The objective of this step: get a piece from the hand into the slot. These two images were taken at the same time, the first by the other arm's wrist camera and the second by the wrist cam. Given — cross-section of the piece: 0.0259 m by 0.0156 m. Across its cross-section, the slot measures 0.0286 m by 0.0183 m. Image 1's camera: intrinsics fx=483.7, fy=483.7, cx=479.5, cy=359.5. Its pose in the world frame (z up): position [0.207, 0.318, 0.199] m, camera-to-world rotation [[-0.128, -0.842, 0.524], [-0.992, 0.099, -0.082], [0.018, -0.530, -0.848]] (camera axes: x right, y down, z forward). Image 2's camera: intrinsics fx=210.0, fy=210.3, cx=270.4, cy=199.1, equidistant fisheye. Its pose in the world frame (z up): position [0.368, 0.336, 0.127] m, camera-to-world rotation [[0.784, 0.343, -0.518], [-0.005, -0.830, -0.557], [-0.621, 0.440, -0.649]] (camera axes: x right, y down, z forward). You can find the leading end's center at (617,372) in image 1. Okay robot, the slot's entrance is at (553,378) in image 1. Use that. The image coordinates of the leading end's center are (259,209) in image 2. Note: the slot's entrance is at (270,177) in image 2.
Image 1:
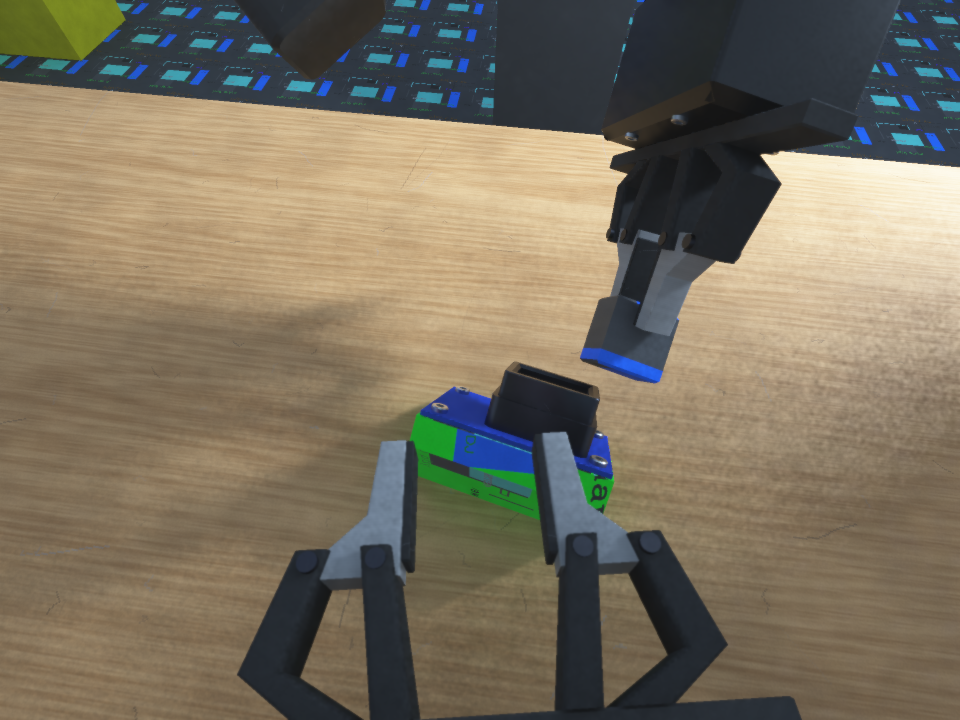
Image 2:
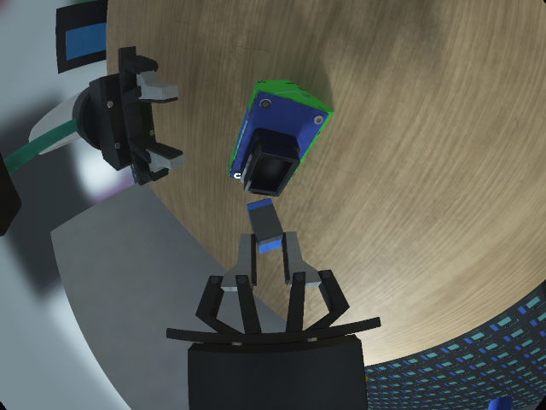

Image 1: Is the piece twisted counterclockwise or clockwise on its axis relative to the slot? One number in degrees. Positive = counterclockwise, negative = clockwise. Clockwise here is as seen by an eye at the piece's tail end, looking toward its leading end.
21
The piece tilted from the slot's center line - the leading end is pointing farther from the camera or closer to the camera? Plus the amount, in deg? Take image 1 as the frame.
13° closer
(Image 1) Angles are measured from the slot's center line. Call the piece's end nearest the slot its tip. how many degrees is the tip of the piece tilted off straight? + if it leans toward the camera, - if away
+13°
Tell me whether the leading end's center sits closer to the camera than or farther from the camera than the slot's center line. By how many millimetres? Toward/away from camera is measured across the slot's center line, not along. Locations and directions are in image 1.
0 mm
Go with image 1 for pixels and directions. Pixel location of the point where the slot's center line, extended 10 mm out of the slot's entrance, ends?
(561,354)
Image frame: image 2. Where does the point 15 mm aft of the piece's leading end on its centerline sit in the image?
(265,229)
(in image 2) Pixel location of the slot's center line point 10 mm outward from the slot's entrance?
(272,190)
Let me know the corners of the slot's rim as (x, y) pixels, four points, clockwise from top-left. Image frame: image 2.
(264,158), (293,164), (275,193), (250,189)
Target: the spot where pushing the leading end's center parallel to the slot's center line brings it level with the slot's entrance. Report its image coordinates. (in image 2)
(258,198)
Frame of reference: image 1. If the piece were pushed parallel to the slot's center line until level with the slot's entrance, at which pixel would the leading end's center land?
(609,396)
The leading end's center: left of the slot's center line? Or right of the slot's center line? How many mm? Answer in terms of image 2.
10 mm left
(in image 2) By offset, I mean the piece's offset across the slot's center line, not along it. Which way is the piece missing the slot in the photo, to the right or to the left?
It's missing it to the left.
